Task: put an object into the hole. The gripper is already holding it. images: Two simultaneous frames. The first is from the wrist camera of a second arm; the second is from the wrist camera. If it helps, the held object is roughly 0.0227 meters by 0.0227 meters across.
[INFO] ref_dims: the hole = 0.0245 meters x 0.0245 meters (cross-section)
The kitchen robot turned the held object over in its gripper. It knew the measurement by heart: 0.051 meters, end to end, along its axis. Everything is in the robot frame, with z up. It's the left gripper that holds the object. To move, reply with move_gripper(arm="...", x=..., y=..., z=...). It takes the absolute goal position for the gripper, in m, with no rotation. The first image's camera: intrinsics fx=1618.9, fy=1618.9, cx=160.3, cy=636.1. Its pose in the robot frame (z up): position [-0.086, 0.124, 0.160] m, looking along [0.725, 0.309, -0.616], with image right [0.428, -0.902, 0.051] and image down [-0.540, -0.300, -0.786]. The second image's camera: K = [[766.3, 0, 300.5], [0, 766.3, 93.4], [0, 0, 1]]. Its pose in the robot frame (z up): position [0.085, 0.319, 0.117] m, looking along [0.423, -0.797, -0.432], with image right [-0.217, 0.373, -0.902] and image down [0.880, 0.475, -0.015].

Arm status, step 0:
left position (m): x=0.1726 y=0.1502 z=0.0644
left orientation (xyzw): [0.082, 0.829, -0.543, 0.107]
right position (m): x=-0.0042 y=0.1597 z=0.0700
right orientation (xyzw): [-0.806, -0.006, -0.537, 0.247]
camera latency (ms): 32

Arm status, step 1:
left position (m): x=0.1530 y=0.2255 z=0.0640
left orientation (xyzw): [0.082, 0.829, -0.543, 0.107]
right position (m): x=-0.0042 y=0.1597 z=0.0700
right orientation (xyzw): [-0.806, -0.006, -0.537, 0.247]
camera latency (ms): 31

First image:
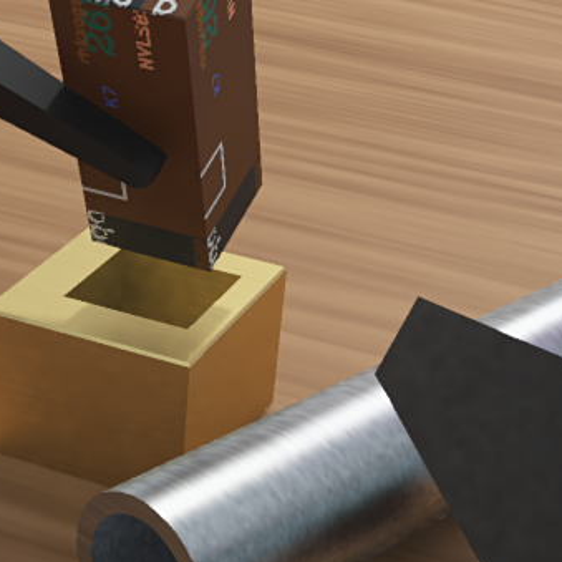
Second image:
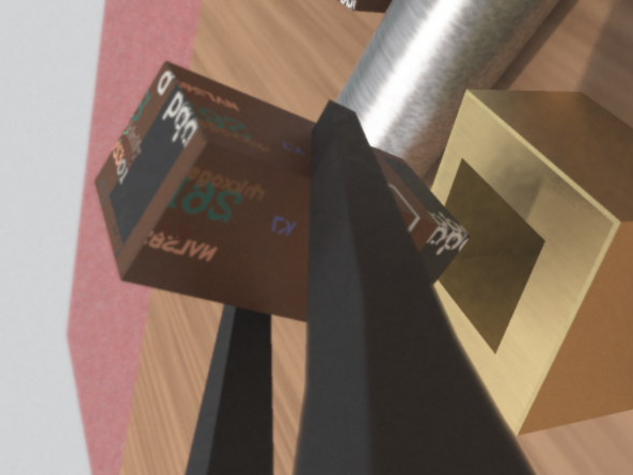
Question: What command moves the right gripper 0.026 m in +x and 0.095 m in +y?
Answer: move_gripper(arm="right", x=0.0218, y=0.2547, z=0.0700)

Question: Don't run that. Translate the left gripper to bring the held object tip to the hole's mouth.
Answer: move_gripper(arm="left", x=0.1528, y=0.2292, z=0.0494)
